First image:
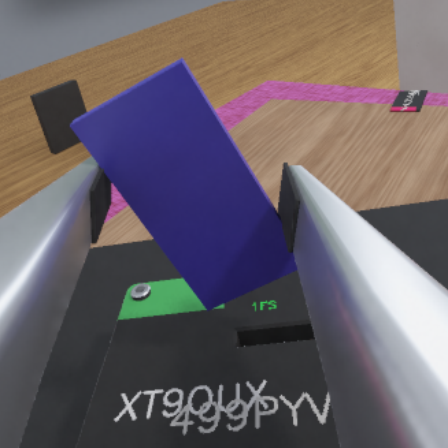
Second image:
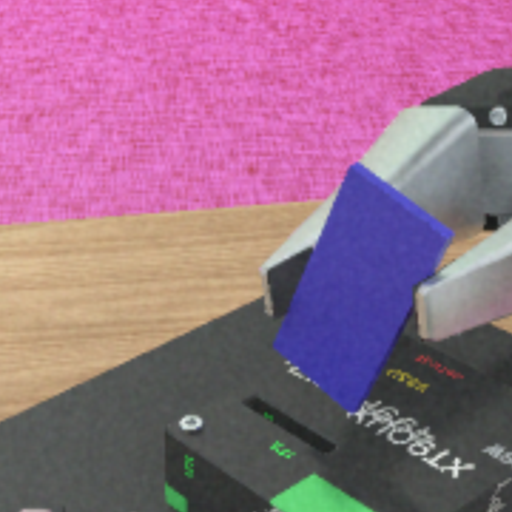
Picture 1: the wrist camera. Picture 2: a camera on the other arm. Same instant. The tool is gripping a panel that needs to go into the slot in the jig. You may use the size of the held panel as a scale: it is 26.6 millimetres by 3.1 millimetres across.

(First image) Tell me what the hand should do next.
Tilt the panel's top 18 deg right, pivoting on its lower end. Turn it 4 deg clockwise, as seen from its top. Shift the panel 6.3 mm right. Then guide it straight in.
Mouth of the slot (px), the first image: [292, 331]
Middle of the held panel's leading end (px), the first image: [256, 284]
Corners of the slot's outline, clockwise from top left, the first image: [236, 329], [348, 317], [352, 333], [236, 345]
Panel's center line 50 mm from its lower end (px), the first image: [141, 115]
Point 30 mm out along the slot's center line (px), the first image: [273, 232]
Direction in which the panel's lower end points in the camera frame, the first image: [0.50, 0.80, 0.32]
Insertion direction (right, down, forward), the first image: [0.21, 0.91, 0.36]
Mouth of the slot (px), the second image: [290, 422]
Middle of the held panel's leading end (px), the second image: [315, 378]
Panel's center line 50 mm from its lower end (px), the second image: [391, 220]
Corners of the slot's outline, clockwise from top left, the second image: [243, 402], [257, 395], [339, 444], [325, 452]
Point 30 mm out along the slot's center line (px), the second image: [297, 322]
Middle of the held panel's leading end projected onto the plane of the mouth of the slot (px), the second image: [310, 432]
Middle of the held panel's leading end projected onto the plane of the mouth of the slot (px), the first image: [267, 336]
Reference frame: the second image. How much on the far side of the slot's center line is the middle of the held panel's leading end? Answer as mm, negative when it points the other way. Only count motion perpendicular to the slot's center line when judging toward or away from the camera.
-3.4
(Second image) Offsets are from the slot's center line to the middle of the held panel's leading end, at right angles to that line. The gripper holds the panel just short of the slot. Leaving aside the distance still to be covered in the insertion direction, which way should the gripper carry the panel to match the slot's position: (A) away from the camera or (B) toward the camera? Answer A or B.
A
